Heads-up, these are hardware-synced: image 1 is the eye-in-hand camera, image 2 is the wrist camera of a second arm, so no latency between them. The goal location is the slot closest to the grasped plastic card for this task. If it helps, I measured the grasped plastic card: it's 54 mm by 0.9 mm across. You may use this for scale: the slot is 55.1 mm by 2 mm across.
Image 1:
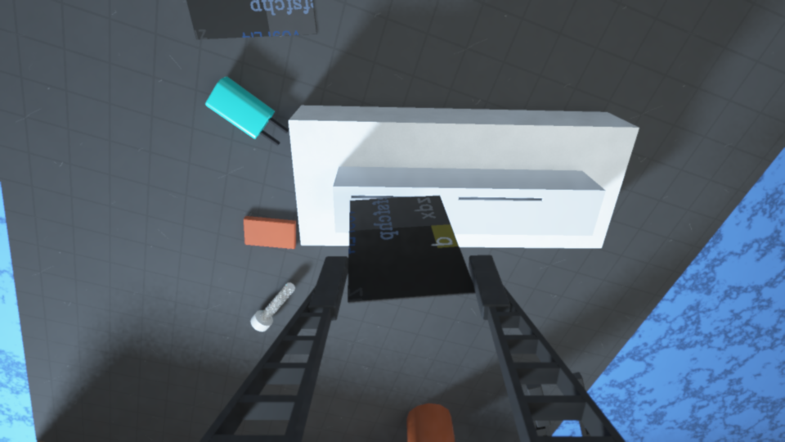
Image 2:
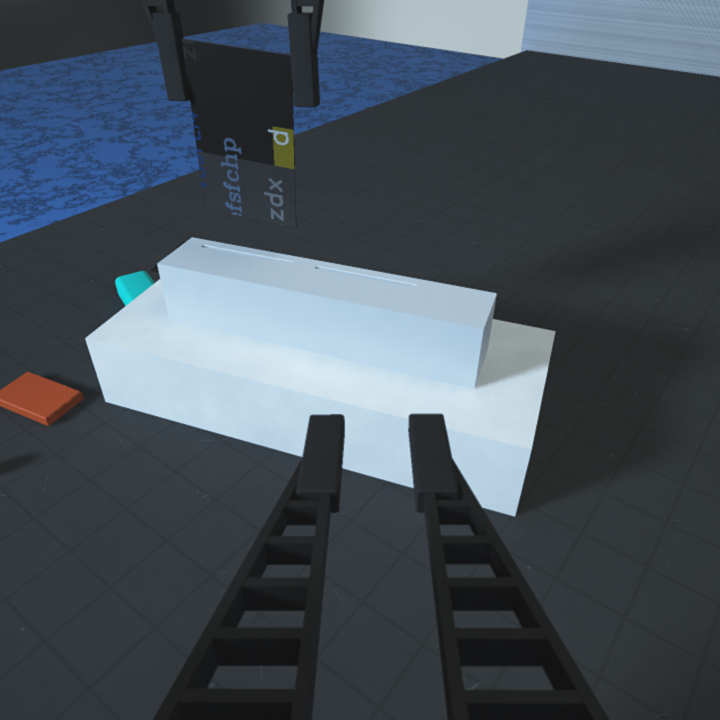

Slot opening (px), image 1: [394, 197]
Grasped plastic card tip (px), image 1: [395, 198]
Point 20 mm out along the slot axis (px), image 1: [394, 211]
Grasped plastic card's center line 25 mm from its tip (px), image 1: [399, 220]
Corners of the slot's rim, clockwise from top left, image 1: [351, 195], [436, 196], [436, 199], [352, 198]
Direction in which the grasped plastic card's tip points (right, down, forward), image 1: [-0.09, -0.53, 0.84]
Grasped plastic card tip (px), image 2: [249, 217]
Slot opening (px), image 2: [246, 253]
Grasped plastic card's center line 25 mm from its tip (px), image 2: [246, 174]
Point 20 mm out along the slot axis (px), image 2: [242, 220]
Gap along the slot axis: 18.0 mm
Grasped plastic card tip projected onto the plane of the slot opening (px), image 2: [253, 247]
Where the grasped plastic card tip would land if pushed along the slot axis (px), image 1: [394, 186]

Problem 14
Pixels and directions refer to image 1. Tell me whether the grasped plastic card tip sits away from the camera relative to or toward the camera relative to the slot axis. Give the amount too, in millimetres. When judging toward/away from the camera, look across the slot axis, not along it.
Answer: 8.0 mm toward

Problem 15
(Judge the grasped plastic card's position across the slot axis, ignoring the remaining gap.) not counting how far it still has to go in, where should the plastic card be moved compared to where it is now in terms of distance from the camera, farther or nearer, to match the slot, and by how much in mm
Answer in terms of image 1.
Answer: farther, 8.0 mm

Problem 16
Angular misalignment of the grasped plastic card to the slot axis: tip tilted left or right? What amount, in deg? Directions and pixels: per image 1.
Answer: 3.6° left

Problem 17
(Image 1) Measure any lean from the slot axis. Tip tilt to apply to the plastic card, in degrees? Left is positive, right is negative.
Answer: -3.6°

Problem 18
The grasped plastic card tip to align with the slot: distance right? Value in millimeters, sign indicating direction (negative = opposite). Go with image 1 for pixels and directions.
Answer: -0.6

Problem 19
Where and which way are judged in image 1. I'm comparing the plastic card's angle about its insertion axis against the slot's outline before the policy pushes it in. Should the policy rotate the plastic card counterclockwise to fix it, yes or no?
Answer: No.

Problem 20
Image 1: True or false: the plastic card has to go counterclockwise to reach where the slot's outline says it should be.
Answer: False.

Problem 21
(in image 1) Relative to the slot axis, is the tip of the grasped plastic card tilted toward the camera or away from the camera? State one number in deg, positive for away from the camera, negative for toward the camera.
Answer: -4.1
